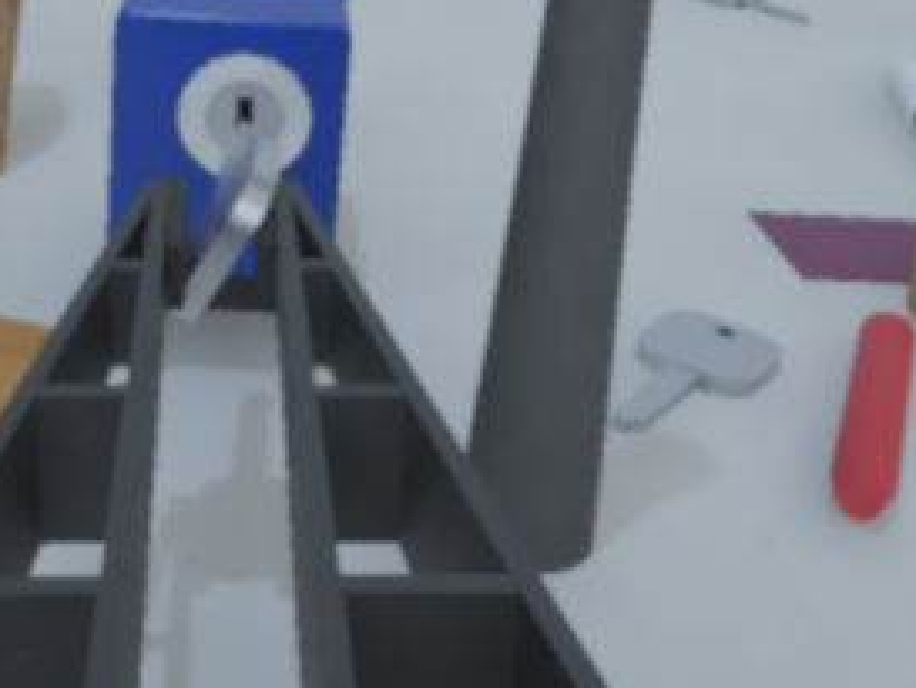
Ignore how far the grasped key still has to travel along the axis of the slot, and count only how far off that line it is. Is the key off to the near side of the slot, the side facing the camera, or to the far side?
near
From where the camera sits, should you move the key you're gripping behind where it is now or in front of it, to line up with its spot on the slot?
Behind
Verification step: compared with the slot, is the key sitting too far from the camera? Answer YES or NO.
NO
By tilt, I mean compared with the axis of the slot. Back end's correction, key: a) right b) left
a
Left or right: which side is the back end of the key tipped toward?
Left
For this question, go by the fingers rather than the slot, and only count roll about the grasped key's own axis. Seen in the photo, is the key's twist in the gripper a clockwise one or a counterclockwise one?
It's a clockwise twist.
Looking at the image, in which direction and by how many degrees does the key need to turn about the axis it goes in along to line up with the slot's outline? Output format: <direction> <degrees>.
counterclockwise 26.6
